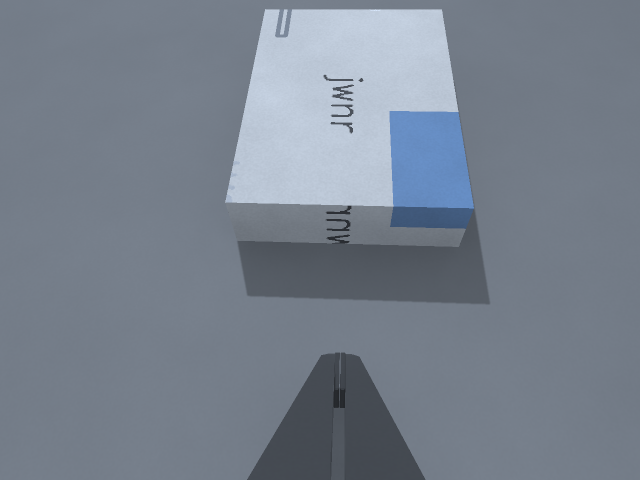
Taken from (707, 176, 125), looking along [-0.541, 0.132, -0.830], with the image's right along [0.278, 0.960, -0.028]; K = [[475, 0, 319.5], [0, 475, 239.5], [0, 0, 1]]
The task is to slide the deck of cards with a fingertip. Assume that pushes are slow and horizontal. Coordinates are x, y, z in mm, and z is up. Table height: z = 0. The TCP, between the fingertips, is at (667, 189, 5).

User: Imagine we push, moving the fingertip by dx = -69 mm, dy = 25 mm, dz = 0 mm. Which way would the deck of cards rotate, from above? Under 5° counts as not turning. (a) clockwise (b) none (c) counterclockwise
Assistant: b

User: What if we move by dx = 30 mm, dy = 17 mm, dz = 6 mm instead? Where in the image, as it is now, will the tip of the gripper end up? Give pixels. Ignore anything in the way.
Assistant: (454, 459)

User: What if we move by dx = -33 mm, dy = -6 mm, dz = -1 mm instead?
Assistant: (288, 265)
